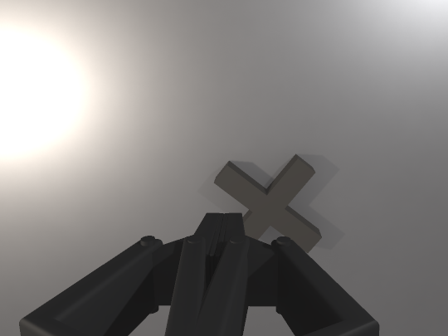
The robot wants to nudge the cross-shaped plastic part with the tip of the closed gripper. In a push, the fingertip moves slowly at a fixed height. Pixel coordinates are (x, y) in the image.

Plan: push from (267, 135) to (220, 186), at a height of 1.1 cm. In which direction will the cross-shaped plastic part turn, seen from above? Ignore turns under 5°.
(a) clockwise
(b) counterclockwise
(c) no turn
b
